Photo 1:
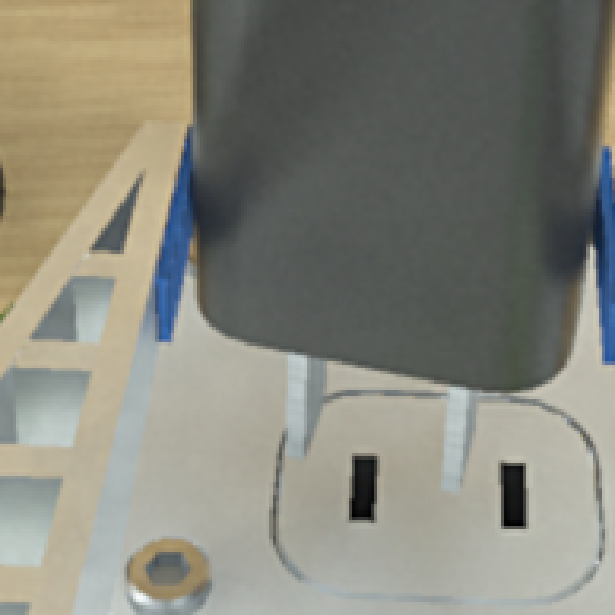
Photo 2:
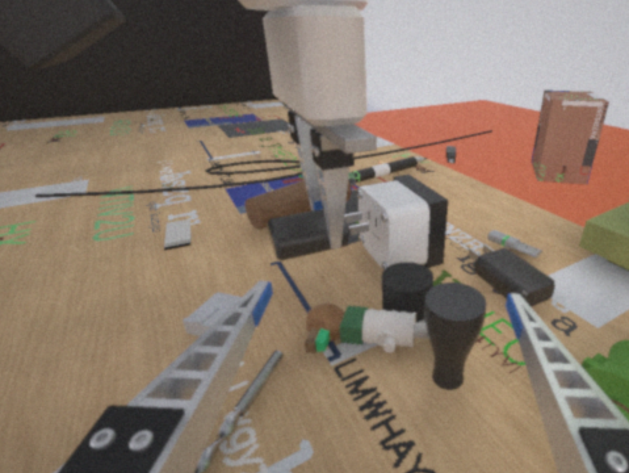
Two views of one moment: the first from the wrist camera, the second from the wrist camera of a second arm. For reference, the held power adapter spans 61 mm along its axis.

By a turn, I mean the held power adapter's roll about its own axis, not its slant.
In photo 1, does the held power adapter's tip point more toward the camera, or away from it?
Away

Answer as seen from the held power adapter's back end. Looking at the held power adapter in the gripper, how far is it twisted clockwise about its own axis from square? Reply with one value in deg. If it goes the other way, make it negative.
11
